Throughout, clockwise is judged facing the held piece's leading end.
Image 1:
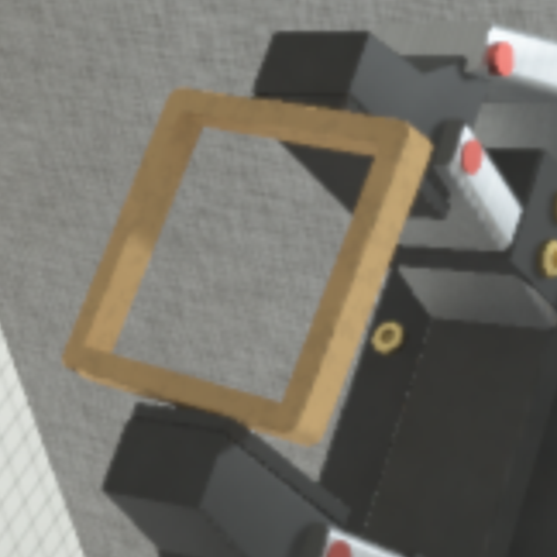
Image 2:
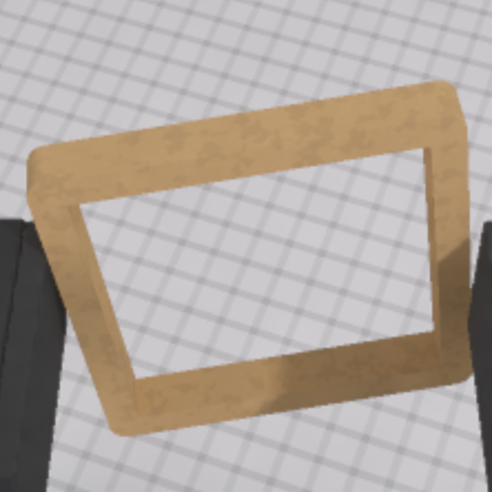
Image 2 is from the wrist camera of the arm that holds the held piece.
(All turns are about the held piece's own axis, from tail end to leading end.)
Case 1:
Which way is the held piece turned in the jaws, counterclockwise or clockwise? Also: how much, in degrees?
7 deg clockwise
